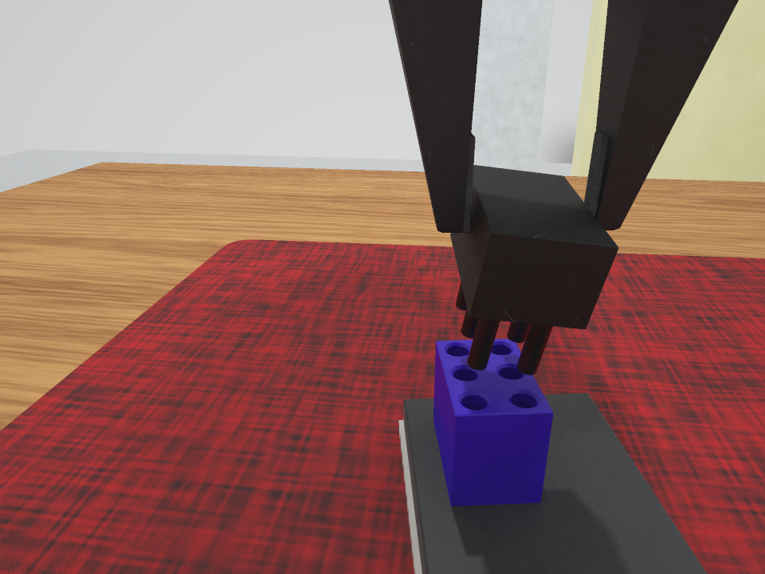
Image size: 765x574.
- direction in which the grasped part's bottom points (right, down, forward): [-0.12, 0.84, 0.53]
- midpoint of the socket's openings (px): (488, 372)
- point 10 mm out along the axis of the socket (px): (490, 338)
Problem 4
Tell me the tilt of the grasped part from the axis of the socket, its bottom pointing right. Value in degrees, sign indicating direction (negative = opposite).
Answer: -9.6
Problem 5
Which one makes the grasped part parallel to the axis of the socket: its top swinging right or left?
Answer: left
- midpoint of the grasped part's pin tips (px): (493, 334)
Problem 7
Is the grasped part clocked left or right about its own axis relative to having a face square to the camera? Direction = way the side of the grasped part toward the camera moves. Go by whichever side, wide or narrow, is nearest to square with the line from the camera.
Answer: right
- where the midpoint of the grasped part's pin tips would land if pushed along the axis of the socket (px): (490, 371)
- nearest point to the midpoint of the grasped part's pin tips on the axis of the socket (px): (491, 335)
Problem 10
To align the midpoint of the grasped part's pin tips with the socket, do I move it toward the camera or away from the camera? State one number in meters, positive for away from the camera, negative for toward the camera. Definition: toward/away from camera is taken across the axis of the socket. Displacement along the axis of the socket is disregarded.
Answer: -0.0005
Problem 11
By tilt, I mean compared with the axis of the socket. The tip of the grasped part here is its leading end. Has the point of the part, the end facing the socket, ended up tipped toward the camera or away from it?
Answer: Away from it
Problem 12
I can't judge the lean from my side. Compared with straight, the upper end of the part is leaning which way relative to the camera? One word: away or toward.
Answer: toward
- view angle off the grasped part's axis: 55.3 degrees
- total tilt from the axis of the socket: 11.6 degrees
